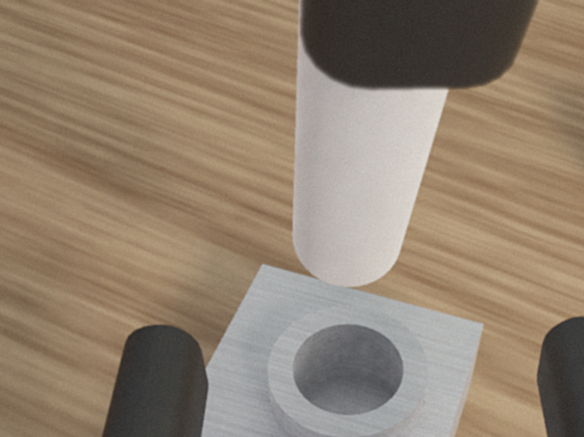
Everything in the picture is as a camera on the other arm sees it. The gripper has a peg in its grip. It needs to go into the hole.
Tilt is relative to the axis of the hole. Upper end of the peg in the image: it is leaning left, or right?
right

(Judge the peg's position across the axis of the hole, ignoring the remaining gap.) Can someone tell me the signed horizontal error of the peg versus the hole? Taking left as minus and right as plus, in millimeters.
-1 mm

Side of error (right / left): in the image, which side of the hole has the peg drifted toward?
Left

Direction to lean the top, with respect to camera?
Away from the camera.
